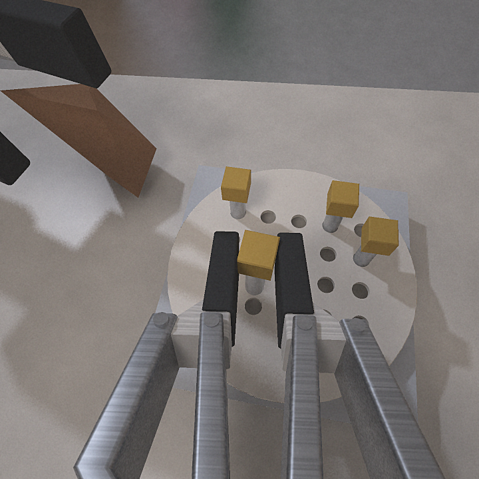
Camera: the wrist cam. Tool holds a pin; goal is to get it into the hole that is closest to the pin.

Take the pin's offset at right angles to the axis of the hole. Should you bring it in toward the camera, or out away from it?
In toward the camera

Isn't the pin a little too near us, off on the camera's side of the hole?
No
